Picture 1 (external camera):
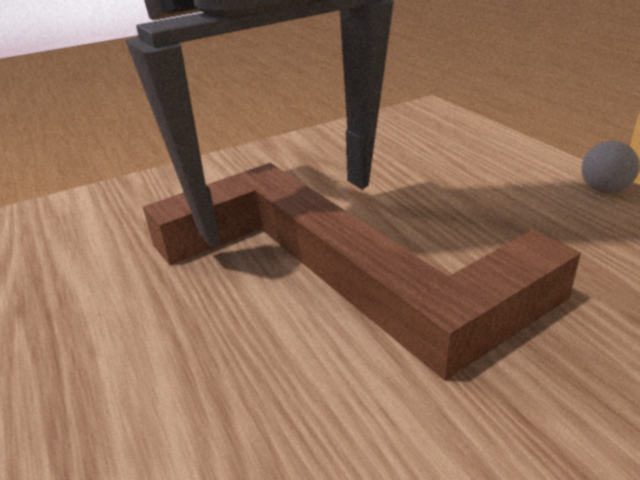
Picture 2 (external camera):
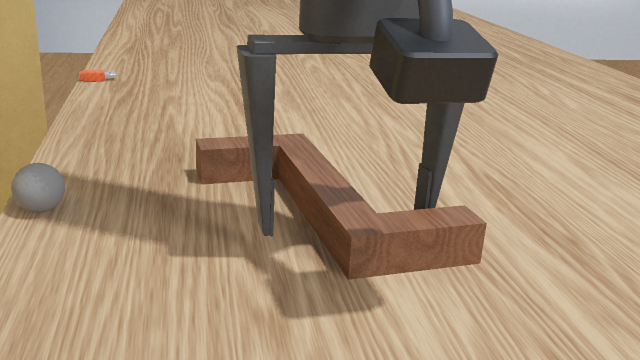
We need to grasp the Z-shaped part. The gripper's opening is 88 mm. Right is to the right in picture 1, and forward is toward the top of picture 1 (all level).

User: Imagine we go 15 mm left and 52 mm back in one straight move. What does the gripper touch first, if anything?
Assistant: The Z-shaped part
